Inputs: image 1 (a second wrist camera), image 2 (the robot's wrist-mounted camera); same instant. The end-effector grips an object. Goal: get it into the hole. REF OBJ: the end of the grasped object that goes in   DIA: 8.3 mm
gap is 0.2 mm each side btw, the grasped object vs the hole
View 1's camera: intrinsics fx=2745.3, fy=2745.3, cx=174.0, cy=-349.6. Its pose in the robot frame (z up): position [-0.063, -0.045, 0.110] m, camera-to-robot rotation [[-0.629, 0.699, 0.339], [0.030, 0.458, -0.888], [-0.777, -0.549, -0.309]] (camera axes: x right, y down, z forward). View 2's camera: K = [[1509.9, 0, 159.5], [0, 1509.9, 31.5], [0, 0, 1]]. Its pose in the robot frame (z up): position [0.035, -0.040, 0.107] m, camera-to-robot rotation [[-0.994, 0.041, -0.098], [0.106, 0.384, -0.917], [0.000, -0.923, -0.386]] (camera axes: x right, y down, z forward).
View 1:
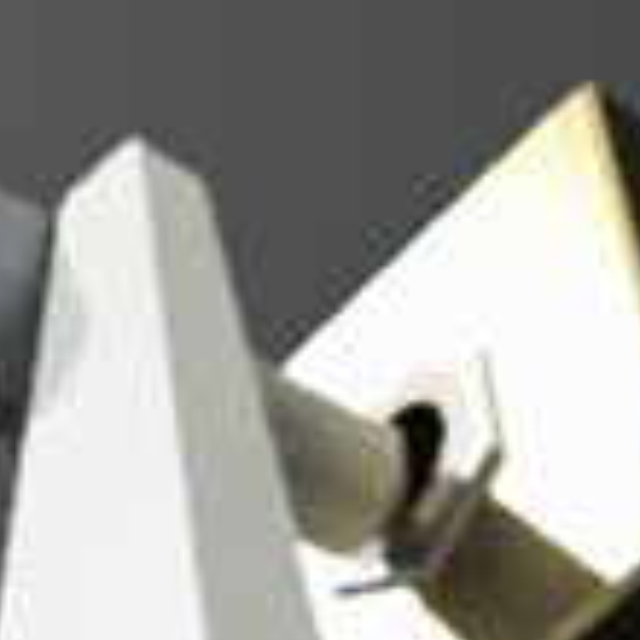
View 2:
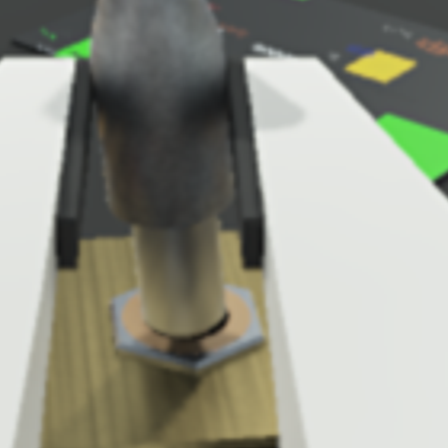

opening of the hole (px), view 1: [398, 465]
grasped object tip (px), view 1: [377, 499]
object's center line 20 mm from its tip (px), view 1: [88, 357]
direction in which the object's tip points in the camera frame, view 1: [0.83, 0.48, 0.27]
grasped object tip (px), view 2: [185, 320]
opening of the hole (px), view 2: [186, 315]
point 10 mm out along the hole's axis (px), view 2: [187, 229]
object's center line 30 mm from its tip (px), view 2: [155, 40]
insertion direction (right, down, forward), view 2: [0.00, 0.92, 0.39]
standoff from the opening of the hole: 1.7 mm
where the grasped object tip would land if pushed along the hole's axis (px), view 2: [185, 335]
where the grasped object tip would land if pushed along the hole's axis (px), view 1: [398, 512]
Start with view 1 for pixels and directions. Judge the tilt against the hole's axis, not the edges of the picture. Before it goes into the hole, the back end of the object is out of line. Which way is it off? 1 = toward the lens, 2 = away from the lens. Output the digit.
2
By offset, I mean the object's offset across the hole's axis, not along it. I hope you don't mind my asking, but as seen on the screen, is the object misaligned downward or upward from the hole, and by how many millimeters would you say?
Downward, 2.3 mm
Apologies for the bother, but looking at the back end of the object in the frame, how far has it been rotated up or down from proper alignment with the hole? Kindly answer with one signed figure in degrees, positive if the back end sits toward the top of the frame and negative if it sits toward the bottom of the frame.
-4.3°
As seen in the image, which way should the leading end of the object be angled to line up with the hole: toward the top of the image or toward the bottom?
bottom
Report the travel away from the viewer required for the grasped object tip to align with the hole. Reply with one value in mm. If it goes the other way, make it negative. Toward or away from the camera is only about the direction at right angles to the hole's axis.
2.5
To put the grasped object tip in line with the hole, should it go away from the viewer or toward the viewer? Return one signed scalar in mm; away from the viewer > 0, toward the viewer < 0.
2.5
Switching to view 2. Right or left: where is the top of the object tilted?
left
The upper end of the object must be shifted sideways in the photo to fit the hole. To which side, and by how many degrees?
Right, 5.6°
